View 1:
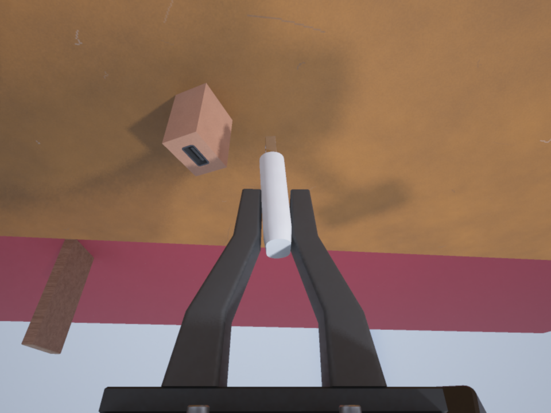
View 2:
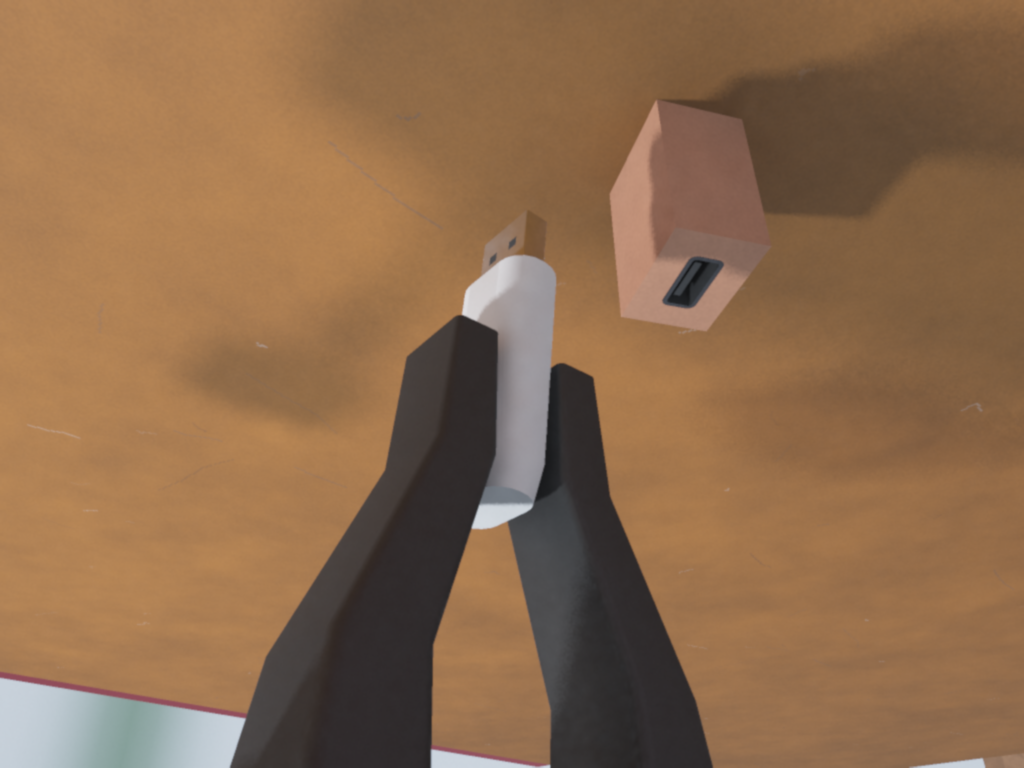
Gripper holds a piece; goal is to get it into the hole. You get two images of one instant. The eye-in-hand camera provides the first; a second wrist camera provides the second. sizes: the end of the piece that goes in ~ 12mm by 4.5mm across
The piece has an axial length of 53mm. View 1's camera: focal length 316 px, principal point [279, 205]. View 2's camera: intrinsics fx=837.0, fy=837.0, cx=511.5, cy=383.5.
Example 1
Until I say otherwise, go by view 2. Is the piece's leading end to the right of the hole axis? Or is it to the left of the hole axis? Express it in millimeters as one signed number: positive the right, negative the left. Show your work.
Tip at [515, 233], hole at [692, 283]
Gap along the axis ≈ 1.7 mm
Pushed straight in, it lands at [515, 226]
Its miss has a component of 171.0 px to the left
Scale that way ≈ 5.54 px/mm
Offset = 171.0 / 5.54 = 30.9 mm
Answer: -30.9
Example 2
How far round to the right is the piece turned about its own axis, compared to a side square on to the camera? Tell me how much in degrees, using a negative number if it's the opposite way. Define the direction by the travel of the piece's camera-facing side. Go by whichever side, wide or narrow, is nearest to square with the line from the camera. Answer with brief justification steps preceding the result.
Across its tip, its midline runs from [505, 227] to [525, 239]
Square to the camera, that would run from [502, 232] to [528, 234]
So it's rolled about 35° to the right
Answer: +35
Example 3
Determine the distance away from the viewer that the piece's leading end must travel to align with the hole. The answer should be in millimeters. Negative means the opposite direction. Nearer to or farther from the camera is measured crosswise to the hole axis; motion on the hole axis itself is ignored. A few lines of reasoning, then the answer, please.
View 2: tip at [515, 233], hole at [692, 283]
View 1: tip at [270, 145], hole at [195, 155]
Let g be the gap along the axis, d the offset away from view 2's camera, and s the offset to the right in view 2
s ≈ -30.9 mm
In view 2 it looks -13.8 mm out along the axis: 0.77 g + 0.63 d + 0.08 s = -13.8
In view 1 it looks 31.0 mm across the axis (right is positive): -0.91 d - 0.41 s = 31.0
Solving: g = 1.8 mm, d = -20.1 mm
Answer: +20.1
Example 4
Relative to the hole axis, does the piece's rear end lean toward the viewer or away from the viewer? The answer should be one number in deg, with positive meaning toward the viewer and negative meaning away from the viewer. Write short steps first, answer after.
Tip at [515, 233]
50 mm back along its center line: [488, 491]
If it were straight, that would be at [516, 495]
The difference has a component of 5.0 px toward the viewer
At about 3.33 px/mm, that's 5.0 / 3.33 = 1.5 mm
Its rear end leans asin(1.5 / 50) = 2° that way, so its tip points away from the viewer
Answer: +2
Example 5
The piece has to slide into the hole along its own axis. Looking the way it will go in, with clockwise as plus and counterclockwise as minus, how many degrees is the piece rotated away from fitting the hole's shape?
+24°
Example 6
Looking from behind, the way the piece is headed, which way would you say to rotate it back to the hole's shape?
Counterclockwise.
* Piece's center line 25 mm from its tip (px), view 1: [273, 188]
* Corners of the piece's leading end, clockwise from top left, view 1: [264, 136], [275, 135], [275, 154], [265, 155]
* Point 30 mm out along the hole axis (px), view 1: [185, 208]
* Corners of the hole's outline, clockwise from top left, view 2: [694, 258], [720, 263], [690, 306], [665, 301]
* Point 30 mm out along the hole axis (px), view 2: [713, 418]
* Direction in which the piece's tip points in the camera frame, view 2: [0.08, -0.82, 0.57]
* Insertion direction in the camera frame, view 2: [0.00, -0.83, 0.55]
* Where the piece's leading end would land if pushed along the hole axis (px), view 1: [270, 143]
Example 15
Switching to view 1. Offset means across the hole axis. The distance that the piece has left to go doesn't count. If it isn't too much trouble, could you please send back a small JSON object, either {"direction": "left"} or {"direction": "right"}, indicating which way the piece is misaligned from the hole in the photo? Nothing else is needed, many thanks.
{"direction": "right"}
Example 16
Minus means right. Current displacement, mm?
-33.5 mm
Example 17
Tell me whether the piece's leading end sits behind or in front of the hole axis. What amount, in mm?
15.5 mm in front
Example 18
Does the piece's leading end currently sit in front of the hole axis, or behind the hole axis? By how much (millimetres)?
15.5 mm in front
